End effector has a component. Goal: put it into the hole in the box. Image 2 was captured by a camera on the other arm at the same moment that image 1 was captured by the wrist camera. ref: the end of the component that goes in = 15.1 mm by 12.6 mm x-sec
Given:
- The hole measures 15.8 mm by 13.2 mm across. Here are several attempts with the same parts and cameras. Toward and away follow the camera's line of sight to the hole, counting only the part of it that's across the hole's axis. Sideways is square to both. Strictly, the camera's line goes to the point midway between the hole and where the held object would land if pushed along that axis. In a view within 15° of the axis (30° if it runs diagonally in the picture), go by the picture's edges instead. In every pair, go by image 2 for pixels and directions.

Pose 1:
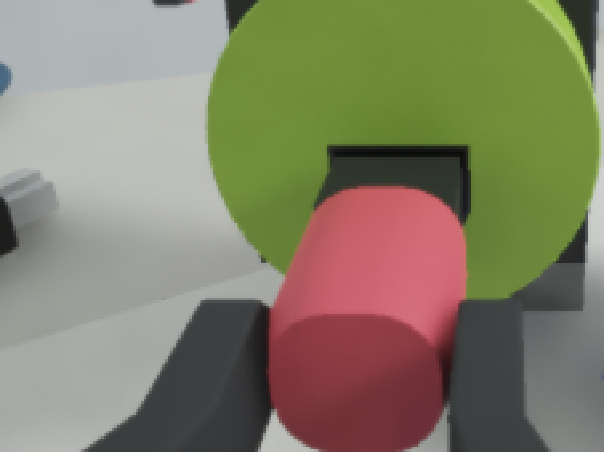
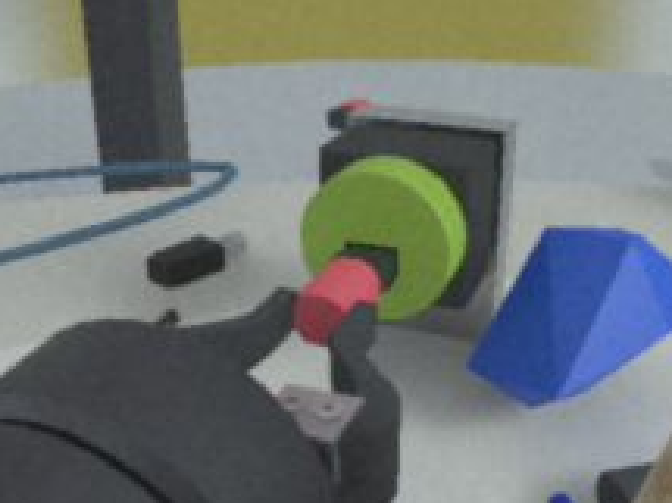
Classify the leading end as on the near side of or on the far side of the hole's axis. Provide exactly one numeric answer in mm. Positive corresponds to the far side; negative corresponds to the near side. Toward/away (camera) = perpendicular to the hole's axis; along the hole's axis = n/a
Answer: 0.0
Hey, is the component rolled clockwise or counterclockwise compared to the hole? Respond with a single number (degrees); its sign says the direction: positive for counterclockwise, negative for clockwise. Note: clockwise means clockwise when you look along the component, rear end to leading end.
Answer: 0
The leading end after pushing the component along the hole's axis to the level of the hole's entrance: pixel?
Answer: [370, 266]

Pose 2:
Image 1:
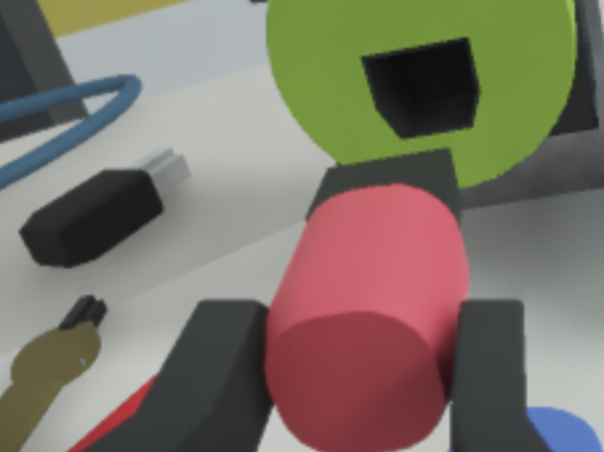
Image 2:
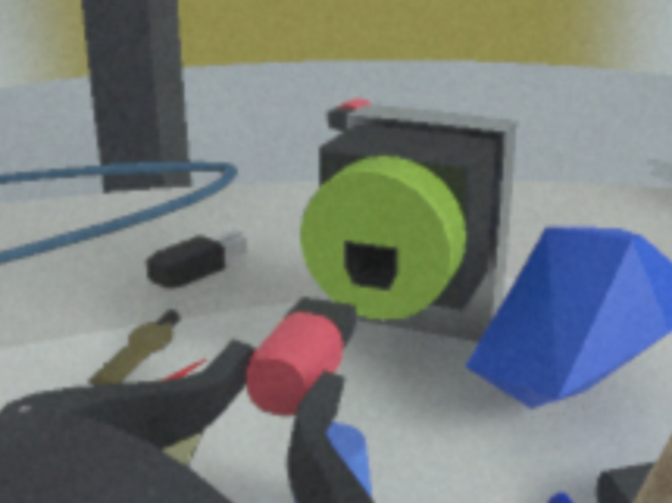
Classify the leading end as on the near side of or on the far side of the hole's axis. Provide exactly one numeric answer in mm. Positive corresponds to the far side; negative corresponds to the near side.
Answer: 0.1
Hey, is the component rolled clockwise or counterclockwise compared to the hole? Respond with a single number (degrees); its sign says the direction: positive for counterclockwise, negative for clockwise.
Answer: -1
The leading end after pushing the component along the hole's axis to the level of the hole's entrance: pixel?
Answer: [375, 270]

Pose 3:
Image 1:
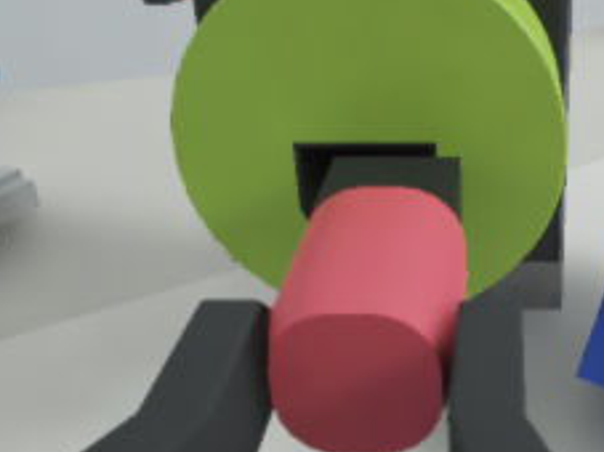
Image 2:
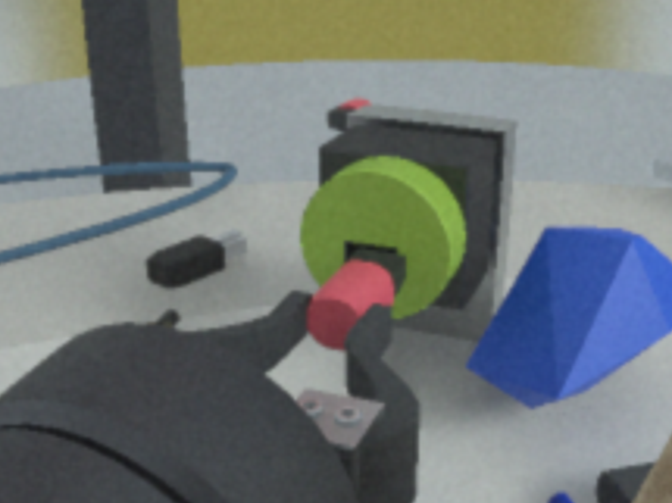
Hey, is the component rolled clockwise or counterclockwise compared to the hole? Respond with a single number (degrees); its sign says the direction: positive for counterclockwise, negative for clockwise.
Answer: 0
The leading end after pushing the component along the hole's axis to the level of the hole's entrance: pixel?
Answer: [383, 269]

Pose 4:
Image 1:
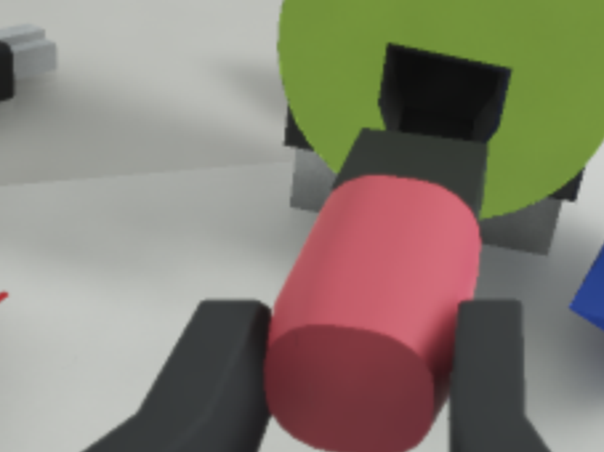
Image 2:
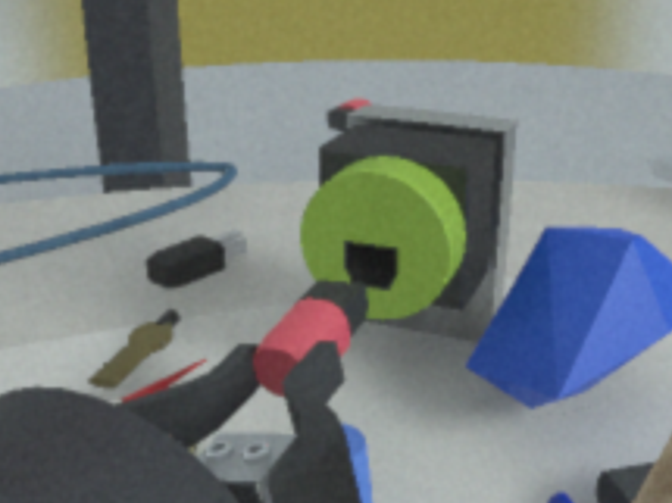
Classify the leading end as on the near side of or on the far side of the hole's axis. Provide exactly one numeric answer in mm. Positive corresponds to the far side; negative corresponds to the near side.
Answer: 2.4
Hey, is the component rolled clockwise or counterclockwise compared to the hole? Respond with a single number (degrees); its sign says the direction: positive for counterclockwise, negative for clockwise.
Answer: 6
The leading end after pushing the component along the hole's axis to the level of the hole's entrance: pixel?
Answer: [369, 274]

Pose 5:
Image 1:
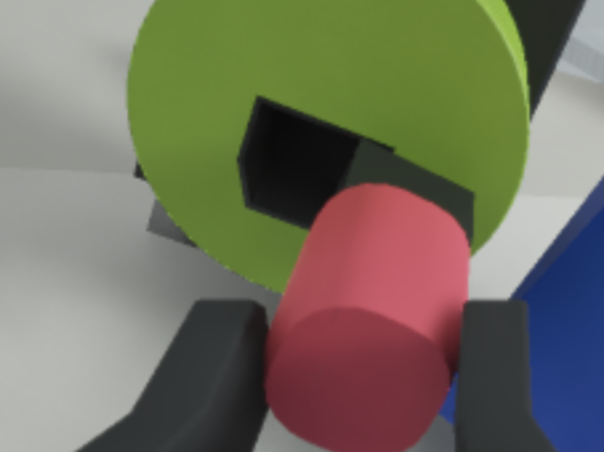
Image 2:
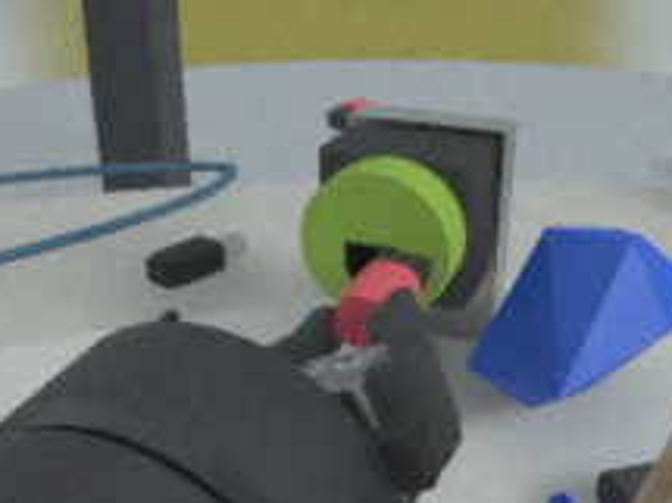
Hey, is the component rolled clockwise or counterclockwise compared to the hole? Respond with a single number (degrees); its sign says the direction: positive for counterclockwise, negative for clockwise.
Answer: -5
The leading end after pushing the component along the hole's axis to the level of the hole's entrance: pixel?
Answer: [406, 271]

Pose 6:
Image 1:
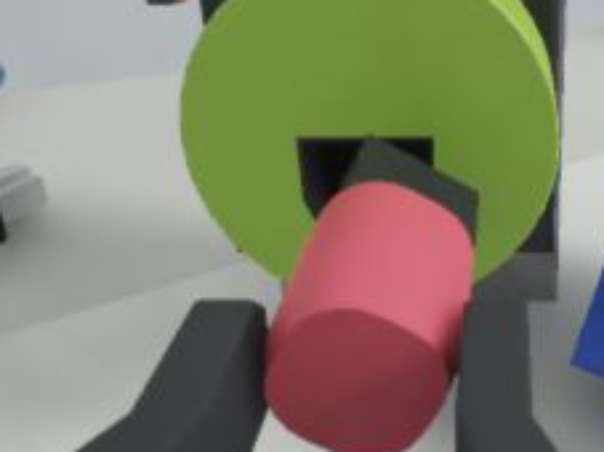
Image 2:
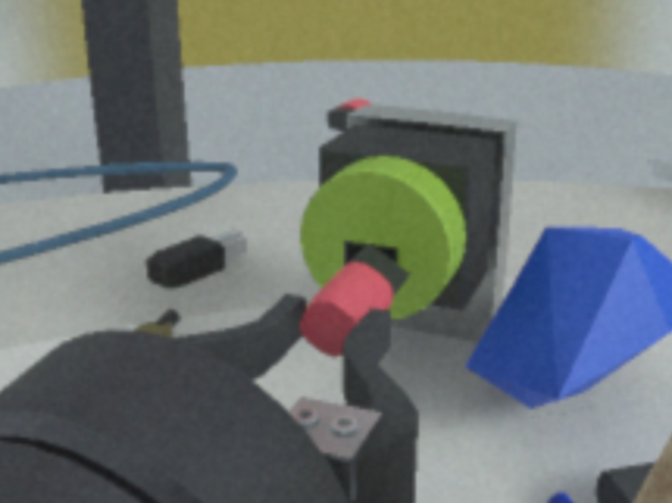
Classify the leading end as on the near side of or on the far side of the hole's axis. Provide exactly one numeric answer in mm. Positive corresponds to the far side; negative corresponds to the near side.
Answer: -3.6
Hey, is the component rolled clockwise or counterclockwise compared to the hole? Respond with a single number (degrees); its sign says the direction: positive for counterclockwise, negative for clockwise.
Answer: -31
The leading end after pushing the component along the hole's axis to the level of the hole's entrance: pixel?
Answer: [386, 266]
